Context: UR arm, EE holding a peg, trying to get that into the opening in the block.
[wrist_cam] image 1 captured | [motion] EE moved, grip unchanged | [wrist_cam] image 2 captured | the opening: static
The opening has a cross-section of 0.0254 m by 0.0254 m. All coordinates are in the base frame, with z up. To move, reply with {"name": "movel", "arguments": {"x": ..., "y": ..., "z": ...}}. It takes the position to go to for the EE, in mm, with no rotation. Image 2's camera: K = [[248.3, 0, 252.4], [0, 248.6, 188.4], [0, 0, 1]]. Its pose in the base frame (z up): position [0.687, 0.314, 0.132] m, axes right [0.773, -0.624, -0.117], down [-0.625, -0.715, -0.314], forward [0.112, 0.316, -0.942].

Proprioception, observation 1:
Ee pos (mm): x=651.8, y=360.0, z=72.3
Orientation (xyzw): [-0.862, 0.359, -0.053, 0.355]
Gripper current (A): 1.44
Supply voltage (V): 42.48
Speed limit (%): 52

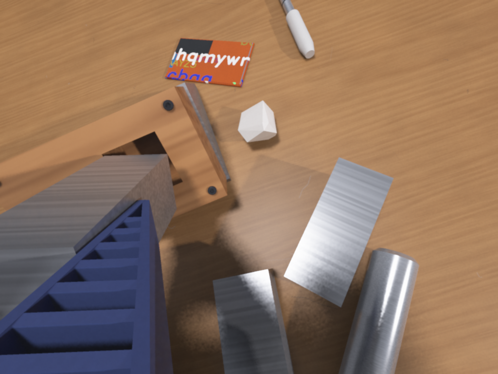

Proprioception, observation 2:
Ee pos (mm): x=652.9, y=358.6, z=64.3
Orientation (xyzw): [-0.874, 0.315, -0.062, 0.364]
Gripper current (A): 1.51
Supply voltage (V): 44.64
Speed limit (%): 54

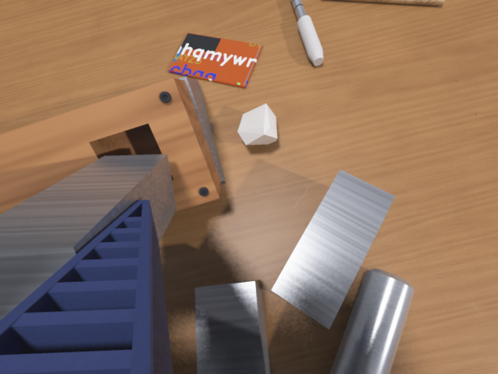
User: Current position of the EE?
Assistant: x=652.9, y=358.6, z=64.3
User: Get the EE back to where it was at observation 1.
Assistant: {"name": "movel", "arguments": {"x": 651.8, "y": 360.0, "z": 72.3}}
